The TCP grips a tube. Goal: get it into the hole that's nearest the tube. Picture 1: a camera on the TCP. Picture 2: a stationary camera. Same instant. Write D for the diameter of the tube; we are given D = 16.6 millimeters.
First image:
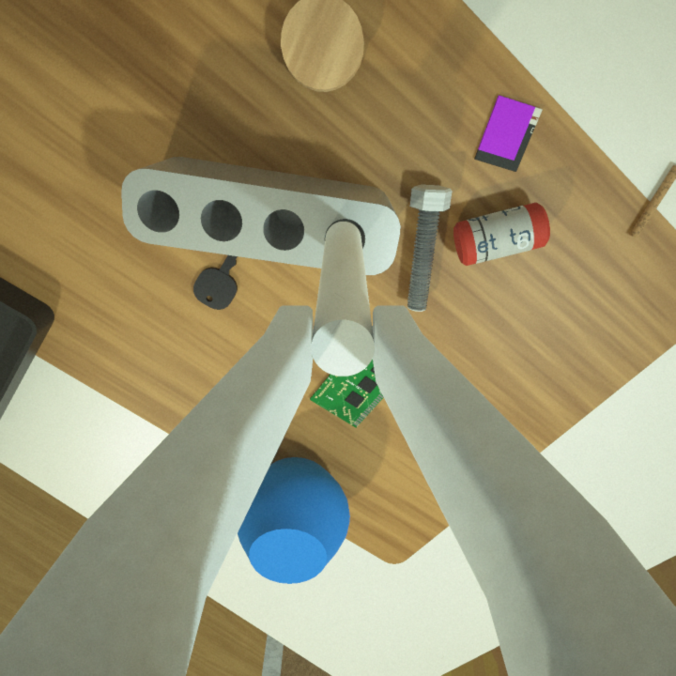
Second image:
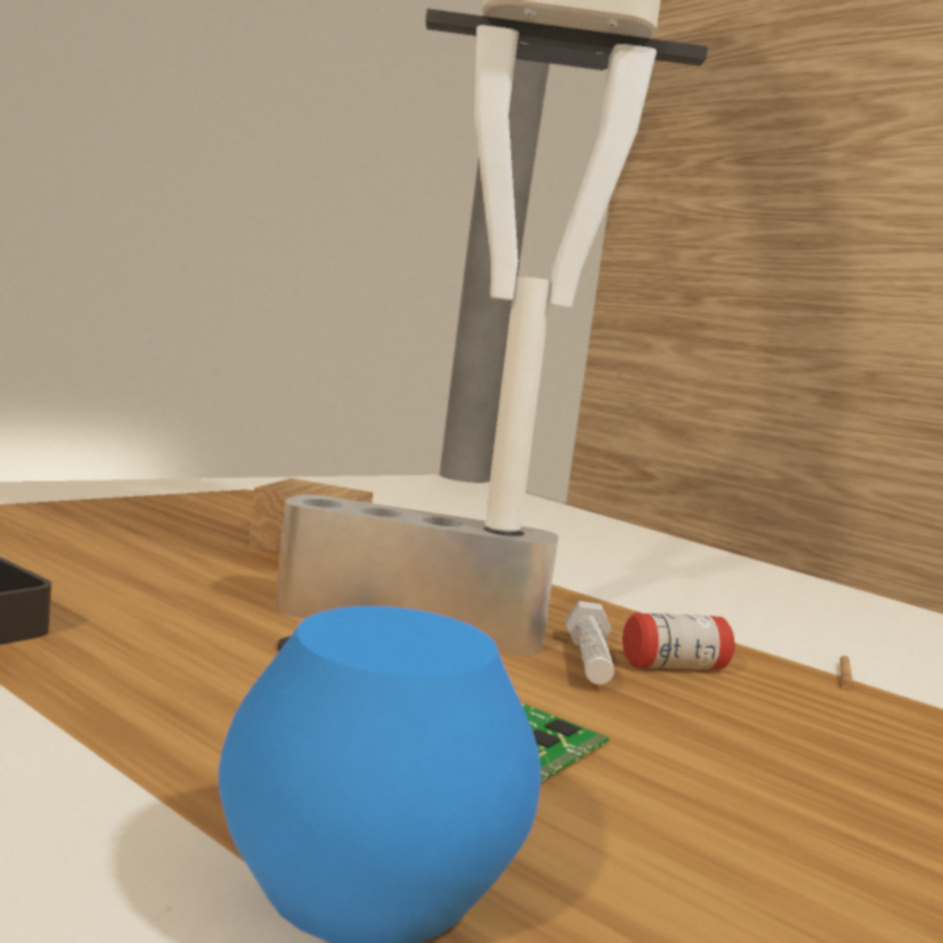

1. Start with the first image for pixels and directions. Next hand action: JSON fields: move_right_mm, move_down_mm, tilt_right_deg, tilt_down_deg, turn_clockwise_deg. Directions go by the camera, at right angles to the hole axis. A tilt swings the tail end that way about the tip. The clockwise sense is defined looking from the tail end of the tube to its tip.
{"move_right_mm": 0.8, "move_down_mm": 0.7, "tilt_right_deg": 0, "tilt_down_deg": 0, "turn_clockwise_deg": 0}
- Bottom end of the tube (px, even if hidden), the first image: [343, 238]
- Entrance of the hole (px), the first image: [344, 239]
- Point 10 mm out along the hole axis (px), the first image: [345, 245]
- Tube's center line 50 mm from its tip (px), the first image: [343, 272]
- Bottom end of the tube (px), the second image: [502, 527]
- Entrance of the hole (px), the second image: [503, 531]
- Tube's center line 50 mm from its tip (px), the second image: [515, 420]
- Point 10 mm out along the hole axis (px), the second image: [506, 509]
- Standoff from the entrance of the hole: 1.4 mm
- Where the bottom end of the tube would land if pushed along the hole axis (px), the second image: [502, 530]
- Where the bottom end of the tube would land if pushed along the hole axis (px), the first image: [343, 237]
